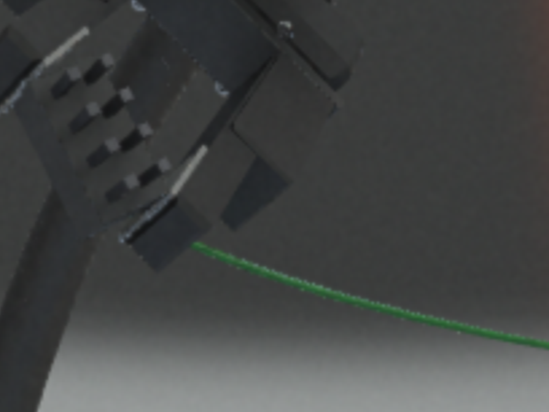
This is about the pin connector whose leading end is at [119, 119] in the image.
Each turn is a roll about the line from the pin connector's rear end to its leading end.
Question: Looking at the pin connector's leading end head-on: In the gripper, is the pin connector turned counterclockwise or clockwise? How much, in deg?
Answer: Clockwise, 19°
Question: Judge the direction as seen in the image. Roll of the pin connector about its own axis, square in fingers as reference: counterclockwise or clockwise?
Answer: Clockwise
